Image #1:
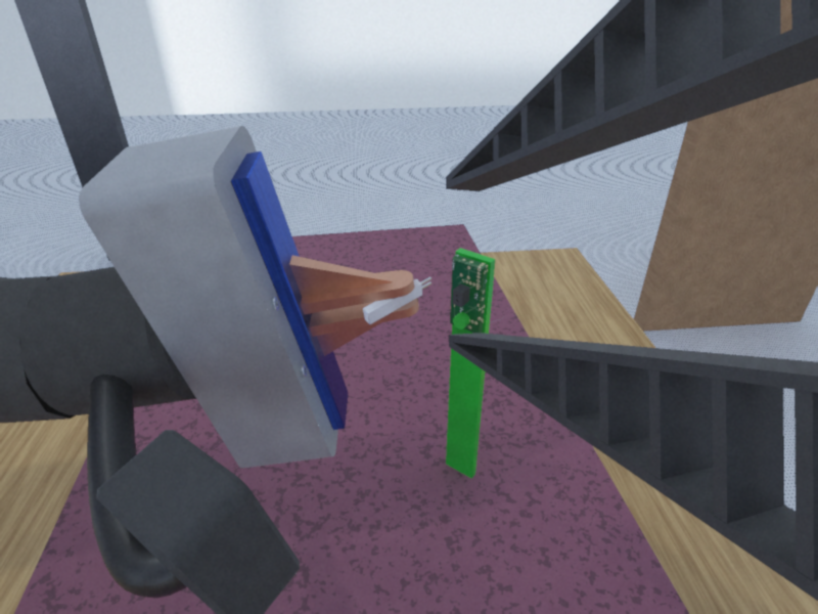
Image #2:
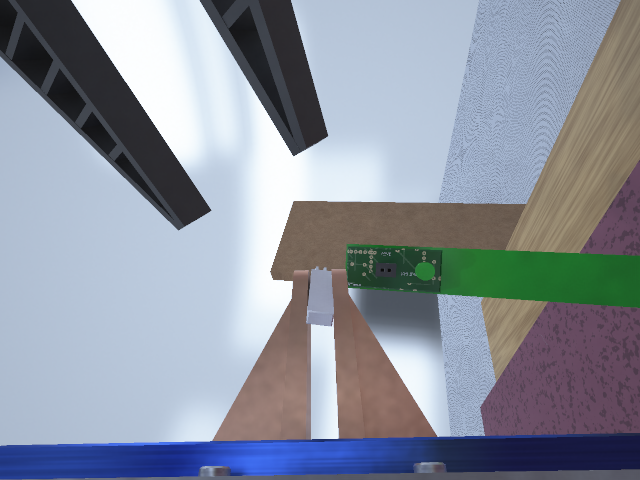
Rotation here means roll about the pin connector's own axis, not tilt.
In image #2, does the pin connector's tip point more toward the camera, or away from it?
Away
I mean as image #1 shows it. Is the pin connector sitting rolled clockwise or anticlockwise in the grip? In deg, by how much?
10° clockwise
